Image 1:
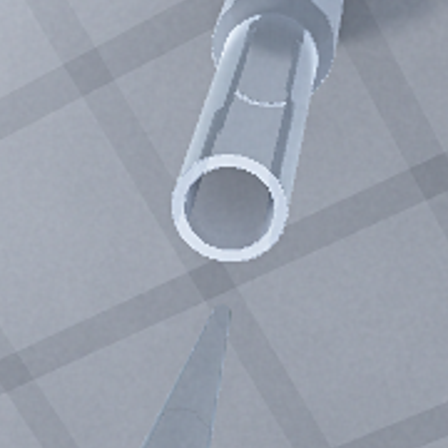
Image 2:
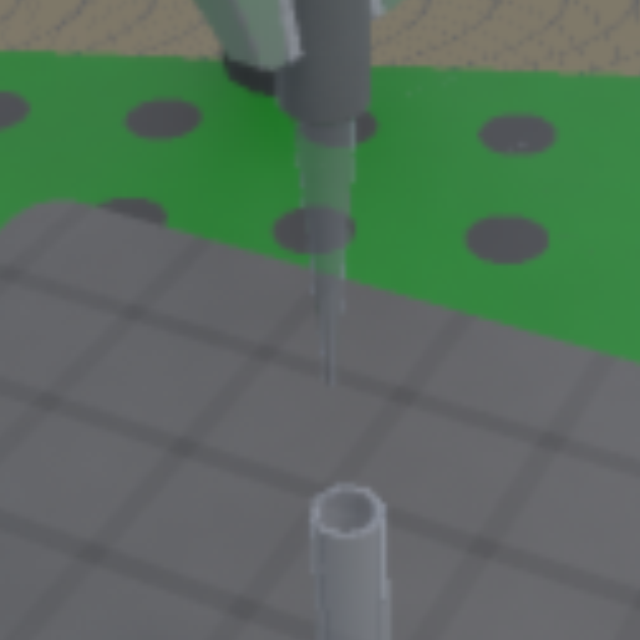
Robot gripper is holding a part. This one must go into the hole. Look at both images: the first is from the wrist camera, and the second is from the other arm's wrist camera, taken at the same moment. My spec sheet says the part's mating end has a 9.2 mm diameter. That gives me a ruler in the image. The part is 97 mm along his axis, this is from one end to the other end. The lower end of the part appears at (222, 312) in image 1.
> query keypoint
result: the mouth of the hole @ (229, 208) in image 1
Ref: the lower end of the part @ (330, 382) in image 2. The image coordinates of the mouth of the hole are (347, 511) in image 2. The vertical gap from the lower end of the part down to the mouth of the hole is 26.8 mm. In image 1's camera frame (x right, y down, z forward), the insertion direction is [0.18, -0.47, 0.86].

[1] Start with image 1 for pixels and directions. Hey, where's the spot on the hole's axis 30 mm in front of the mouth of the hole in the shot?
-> (195, 332)
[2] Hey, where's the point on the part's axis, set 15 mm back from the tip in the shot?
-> (197, 388)
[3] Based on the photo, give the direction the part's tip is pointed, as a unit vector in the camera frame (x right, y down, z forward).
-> [0.21, -0.48, 0.85]
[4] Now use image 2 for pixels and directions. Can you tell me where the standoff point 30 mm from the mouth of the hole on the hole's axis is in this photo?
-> (340, 372)
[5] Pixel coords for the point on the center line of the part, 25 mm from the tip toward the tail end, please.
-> (327, 255)
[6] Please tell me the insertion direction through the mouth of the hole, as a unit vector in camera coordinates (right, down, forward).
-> [0.01, 0.74, 0.67]
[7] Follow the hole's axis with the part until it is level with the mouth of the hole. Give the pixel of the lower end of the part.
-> (337, 505)
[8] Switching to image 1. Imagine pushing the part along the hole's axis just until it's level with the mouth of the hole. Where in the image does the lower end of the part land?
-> (249, 204)
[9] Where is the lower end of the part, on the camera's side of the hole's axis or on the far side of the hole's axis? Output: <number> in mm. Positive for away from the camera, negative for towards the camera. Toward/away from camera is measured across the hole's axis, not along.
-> -1.1
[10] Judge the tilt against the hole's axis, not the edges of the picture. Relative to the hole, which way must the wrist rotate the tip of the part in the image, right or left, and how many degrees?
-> Left, 2 degrees
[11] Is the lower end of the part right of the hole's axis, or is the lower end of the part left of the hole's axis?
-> right
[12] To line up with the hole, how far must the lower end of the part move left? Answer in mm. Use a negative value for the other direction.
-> +2.0
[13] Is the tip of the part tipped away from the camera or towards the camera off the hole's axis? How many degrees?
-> 1° towards
